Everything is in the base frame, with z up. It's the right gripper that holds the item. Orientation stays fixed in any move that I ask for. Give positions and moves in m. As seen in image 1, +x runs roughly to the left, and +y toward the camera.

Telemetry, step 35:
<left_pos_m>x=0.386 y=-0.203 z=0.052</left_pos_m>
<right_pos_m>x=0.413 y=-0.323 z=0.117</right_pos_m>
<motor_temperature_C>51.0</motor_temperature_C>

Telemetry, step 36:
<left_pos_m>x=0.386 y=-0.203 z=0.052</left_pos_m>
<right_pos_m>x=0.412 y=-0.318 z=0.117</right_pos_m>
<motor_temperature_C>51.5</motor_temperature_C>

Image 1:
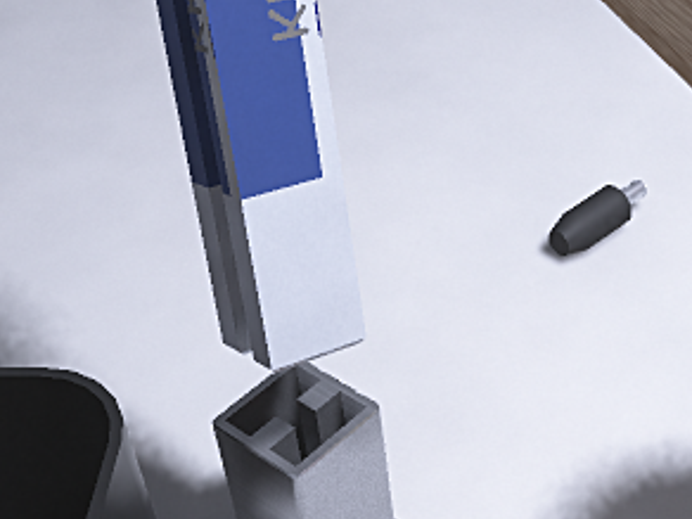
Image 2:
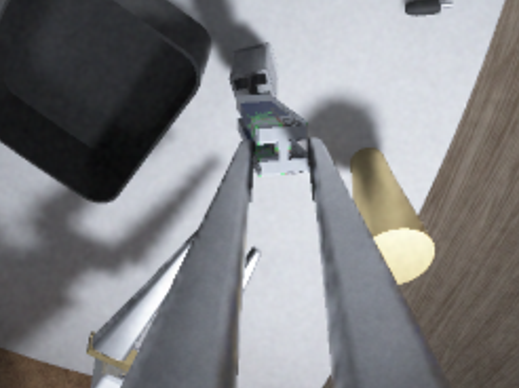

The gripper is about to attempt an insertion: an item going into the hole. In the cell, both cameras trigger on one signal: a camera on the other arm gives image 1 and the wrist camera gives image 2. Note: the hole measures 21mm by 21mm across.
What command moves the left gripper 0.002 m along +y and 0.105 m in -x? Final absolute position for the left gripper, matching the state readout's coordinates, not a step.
x=0.281 y=-0.201 z=0.052
